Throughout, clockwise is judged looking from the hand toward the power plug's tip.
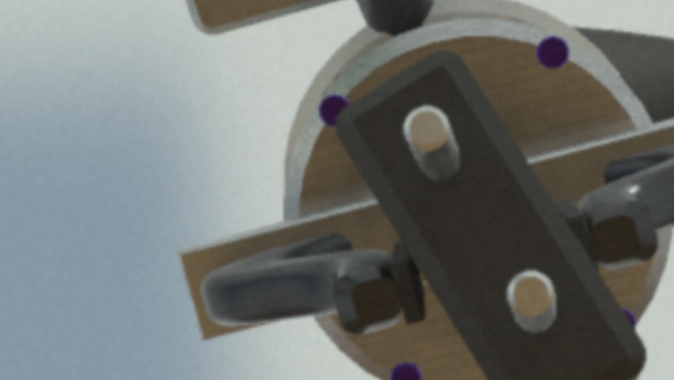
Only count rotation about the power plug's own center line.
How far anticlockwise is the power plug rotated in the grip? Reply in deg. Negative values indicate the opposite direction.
-17
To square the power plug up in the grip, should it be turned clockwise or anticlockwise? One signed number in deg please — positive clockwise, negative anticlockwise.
-17
